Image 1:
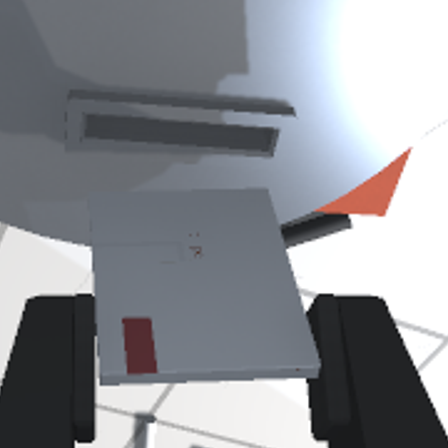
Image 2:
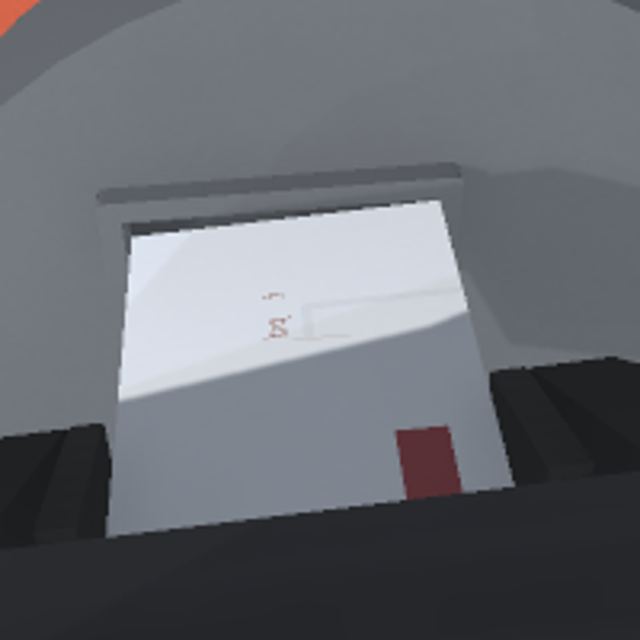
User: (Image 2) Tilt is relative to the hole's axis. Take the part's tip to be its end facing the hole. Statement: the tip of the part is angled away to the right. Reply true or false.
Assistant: true

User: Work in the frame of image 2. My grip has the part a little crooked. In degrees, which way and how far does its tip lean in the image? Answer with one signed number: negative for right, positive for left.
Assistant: -2°

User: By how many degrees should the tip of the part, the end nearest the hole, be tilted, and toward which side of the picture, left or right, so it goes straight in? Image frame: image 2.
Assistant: 2° to the left

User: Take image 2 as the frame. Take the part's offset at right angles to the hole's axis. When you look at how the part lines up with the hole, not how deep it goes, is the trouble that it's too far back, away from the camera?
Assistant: No

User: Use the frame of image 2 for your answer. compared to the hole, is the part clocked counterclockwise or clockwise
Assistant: counterclockwise
